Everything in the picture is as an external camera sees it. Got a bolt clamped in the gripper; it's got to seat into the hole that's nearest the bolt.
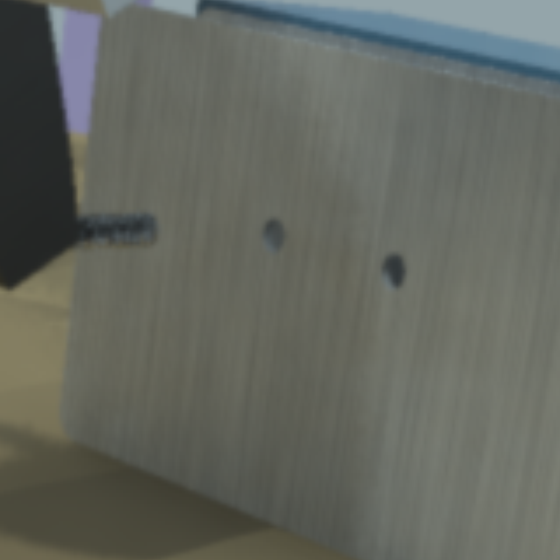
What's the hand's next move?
Tilt the bolt's back end 3° up in the image, pivoting on its leading end. Shift the bolt 0.5 mm farther from the camera. Then guide it straight in.

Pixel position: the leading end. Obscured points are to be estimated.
(149,229)

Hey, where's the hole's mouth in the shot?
(273,235)

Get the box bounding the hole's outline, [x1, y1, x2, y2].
[263, 217, 284, 253]

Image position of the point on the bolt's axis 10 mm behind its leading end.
(94,231)

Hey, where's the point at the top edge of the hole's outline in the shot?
(274,217)

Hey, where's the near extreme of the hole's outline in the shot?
(284,235)

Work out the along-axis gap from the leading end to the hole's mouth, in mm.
24.5 mm

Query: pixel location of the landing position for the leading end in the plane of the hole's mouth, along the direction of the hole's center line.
(276,233)

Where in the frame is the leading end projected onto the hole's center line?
(147,231)

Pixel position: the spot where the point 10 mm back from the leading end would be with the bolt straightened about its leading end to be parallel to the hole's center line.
(95,227)
